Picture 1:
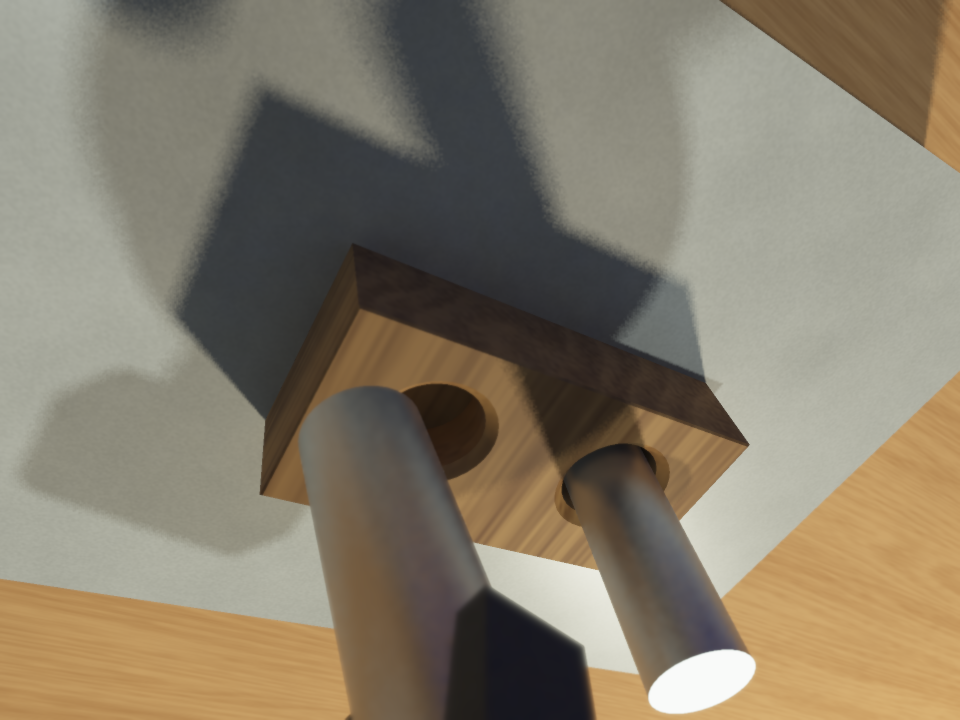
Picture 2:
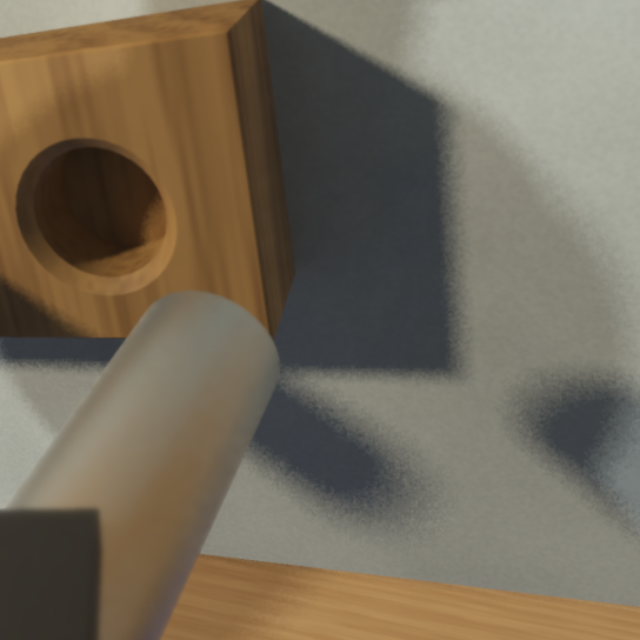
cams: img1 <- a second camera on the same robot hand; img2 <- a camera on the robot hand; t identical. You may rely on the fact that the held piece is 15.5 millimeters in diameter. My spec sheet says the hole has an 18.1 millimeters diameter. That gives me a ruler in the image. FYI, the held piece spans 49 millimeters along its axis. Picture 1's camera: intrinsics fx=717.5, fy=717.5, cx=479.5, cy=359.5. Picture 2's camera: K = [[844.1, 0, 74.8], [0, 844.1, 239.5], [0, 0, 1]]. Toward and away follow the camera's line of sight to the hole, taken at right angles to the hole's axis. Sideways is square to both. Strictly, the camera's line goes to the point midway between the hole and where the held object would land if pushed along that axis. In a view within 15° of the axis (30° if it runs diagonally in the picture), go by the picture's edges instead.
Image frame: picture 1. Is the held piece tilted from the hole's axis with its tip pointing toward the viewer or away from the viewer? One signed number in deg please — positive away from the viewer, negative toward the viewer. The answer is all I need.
-1
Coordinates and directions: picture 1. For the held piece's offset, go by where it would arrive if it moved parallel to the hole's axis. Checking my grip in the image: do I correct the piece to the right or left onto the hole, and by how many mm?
Right, 9.7 mm
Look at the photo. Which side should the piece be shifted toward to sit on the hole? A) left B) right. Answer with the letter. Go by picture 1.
B
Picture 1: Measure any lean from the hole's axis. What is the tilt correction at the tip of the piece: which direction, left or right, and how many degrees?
Right, 8°
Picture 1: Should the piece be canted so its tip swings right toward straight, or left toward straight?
Right
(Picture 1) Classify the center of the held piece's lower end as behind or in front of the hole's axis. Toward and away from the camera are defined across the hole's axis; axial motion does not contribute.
In front
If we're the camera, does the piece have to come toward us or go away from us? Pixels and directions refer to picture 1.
away from us
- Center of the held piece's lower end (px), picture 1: (361, 435)
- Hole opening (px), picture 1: (432, 435)
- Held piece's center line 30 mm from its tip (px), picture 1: (424, 642)
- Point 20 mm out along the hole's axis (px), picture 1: (451, 532)
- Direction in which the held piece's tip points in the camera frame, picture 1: [-0.32, -0.57, 0.76]
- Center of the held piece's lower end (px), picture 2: (207, 353)
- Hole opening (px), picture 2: (93, 219)
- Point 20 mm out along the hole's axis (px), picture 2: (28, 295)
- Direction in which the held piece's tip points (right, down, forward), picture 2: [0.46, -0.48, 0.75]
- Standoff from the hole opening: 16.3 mm
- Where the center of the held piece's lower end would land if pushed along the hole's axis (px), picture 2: (238, 281)
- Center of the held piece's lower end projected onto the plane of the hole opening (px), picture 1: (355, 359)
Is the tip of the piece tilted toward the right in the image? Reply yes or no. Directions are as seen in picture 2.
yes
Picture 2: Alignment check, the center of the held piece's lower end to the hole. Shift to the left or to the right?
Left
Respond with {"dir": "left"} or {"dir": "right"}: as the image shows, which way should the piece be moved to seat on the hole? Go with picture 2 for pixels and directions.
{"dir": "left"}
